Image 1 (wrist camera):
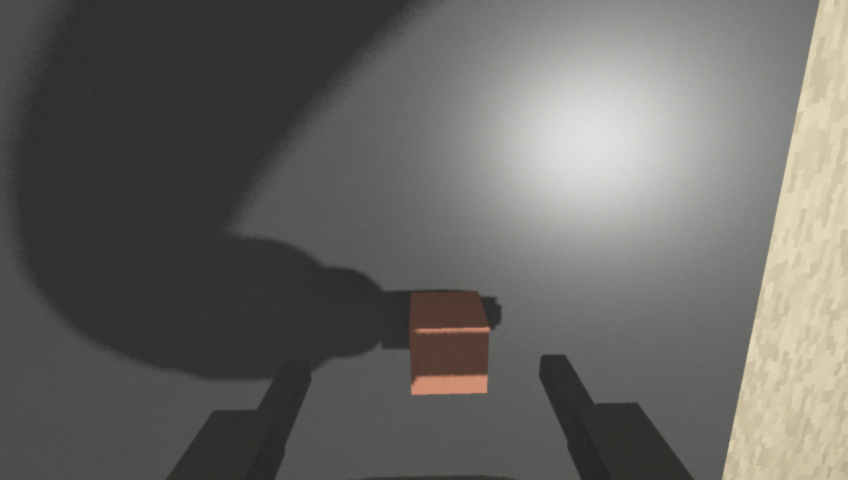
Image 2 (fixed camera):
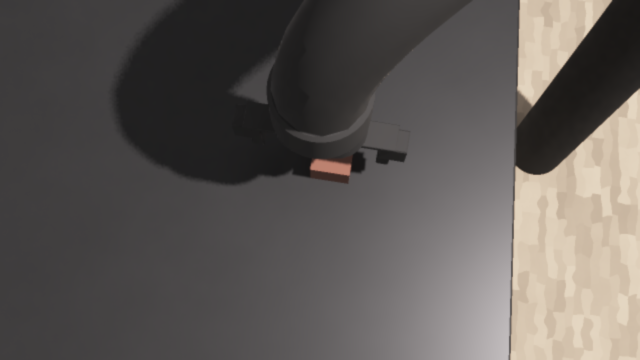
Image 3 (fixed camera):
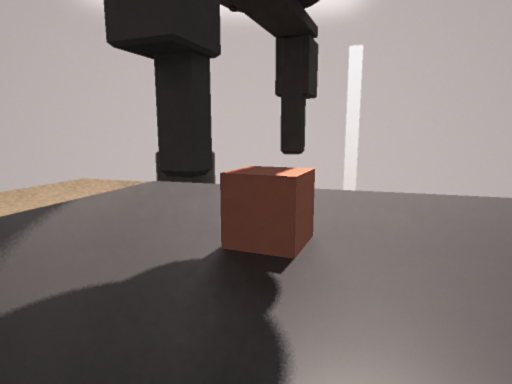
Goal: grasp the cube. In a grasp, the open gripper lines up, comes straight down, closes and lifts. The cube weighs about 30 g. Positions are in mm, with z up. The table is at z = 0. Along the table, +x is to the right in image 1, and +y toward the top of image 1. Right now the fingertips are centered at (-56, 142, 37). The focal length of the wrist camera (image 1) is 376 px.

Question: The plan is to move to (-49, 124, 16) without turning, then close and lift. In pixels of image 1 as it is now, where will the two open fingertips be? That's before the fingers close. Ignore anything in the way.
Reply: (344, 372) and (537, 368)

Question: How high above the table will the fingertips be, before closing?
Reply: 16 mm

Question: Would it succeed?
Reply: Yes.

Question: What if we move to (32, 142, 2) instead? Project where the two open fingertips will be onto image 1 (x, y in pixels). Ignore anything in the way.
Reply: (512, 321) and (697, 318)

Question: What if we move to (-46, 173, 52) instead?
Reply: (320, 322) and (590, 317)
